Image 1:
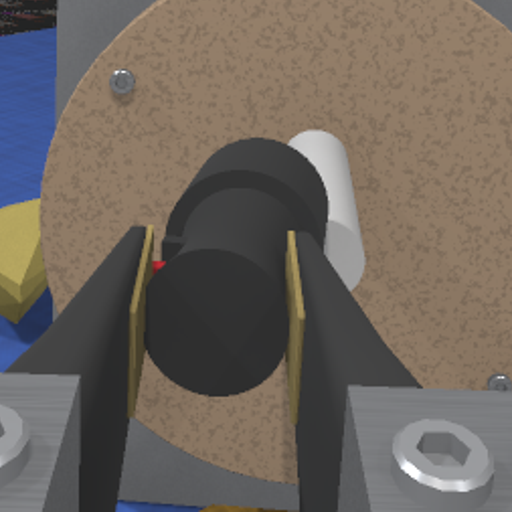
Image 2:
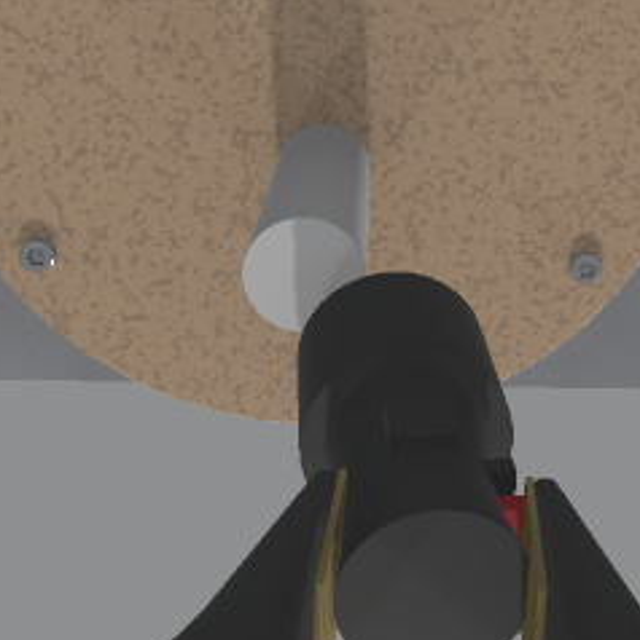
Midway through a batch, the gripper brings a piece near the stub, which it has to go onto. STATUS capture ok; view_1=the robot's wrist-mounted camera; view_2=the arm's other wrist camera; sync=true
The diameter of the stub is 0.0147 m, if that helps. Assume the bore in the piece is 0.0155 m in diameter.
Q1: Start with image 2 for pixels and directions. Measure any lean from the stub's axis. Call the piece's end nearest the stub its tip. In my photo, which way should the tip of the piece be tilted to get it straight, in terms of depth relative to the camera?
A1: Away from the camera

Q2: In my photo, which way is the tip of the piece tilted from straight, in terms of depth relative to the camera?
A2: Toward the camera

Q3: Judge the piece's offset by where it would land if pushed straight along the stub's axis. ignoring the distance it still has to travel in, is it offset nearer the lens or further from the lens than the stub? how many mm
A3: further from the lens, 9.1 mm

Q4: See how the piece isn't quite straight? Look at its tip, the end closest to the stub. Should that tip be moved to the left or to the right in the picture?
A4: Right

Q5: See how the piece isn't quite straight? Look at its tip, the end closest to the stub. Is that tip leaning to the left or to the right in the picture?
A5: Left
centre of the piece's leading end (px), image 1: [259, 205]
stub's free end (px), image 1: [320, 260]
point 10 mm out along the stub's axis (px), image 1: [322, 289]
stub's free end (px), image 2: [304, 275]
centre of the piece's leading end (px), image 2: [391, 355]
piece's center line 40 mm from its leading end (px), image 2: [430, 566]
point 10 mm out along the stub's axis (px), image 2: [298, 306]
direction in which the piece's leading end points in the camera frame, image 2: [-0.15, -0.33, 0.93]
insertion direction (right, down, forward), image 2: [-0.07, -0.27, 0.96]
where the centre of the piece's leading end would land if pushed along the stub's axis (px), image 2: [391, 350]
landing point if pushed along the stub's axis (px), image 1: [259, 201]

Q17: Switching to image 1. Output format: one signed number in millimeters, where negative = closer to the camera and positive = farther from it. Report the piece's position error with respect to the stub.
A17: -10.0

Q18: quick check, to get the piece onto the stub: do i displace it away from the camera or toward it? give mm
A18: away from the camera, 10.0 mm
